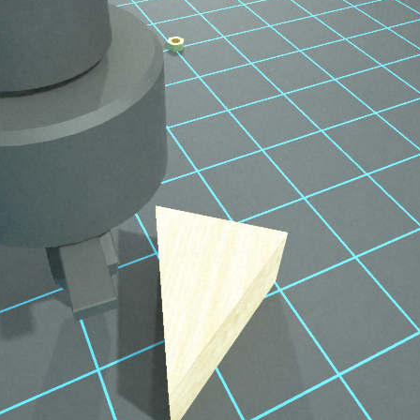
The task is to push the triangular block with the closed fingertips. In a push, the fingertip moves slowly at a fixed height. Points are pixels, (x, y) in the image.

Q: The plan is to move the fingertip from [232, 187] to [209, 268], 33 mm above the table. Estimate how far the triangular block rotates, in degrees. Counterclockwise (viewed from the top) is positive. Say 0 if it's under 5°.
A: 0
